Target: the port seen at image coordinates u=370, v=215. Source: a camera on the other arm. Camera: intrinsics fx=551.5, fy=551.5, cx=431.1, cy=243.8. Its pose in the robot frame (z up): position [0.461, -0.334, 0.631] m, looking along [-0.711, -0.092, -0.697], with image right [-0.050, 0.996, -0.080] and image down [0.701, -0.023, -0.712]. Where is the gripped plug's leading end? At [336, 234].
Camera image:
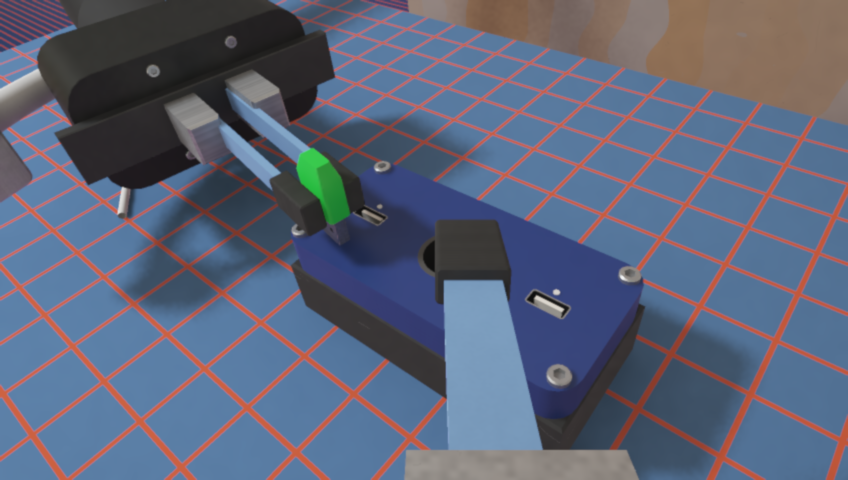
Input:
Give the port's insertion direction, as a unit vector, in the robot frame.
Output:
[0.00, 0.00, -1.00]
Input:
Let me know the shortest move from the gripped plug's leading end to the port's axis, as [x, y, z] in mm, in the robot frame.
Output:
[-13.7, 10.1, 0.0]
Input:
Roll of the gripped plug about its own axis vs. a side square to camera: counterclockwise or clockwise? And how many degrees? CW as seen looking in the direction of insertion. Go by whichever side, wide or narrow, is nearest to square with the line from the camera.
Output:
22 deg counterclockwise
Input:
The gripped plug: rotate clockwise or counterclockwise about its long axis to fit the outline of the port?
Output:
counterclockwise
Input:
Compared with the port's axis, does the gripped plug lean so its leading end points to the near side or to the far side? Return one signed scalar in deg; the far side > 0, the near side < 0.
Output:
1
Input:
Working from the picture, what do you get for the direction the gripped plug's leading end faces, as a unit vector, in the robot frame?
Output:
[-0.02, 0.00, -1.00]
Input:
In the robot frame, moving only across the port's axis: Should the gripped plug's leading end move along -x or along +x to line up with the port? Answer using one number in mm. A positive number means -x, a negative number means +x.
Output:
14
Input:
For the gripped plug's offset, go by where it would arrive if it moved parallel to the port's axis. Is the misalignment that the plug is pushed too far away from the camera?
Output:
No
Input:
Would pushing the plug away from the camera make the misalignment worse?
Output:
No
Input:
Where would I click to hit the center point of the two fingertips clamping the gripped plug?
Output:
[334, 207]
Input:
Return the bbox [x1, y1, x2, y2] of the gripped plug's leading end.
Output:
[322, 223, 350, 246]
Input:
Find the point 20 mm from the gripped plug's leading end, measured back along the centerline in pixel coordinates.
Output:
[323, 191]
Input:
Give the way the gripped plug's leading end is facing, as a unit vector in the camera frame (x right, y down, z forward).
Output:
[0.08, 0.70, 0.71]
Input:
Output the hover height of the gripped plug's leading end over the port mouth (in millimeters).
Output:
3
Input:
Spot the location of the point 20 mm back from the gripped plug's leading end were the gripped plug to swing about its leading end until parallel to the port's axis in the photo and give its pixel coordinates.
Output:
[324, 191]
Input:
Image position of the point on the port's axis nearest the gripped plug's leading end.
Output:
[368, 208]
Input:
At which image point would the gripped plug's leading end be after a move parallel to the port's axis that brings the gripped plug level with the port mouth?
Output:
[338, 240]
